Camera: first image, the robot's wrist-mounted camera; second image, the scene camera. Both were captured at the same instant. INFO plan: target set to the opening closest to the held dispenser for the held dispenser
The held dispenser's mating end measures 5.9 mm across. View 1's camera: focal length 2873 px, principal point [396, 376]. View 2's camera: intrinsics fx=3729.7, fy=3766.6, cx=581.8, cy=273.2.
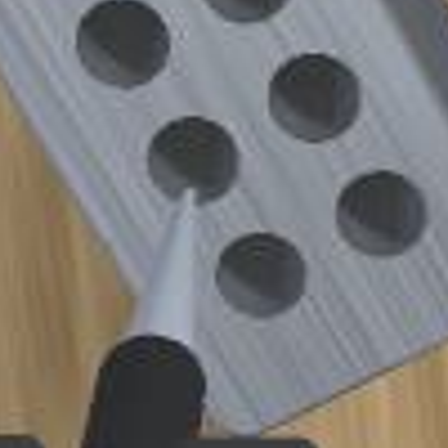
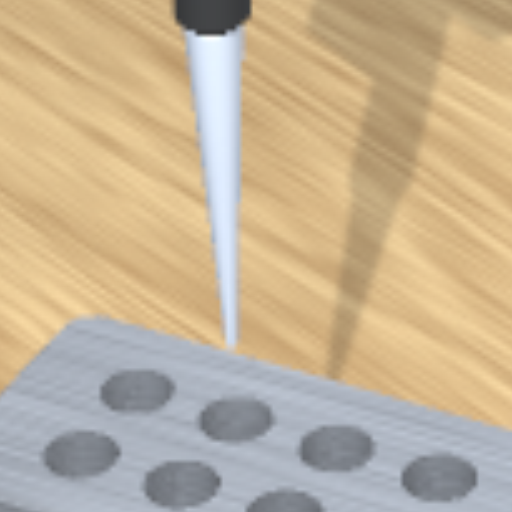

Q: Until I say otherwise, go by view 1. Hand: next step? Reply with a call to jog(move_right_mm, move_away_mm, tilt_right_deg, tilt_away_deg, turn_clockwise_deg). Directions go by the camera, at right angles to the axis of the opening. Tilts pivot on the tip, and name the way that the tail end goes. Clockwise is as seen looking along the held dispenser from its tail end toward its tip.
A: jog(-0.2, 0.6, 0, 0, 0)
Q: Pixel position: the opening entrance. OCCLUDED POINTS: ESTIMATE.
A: [193, 161]
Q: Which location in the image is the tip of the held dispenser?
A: [188, 195]
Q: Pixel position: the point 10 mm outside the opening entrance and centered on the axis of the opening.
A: [185, 199]
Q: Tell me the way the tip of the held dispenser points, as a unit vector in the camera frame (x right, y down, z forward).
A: [0.00, -0.39, 0.92]
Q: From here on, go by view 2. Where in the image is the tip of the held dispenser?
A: [231, 344]
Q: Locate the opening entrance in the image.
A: [235, 419]
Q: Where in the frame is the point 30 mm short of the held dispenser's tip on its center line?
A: [217, 100]
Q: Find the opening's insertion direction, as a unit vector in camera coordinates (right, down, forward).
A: [-0.01, 0.82, 0.58]
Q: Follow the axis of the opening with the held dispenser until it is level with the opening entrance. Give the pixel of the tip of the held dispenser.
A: [235, 423]
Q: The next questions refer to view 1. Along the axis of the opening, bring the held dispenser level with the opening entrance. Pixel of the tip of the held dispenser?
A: [197, 155]
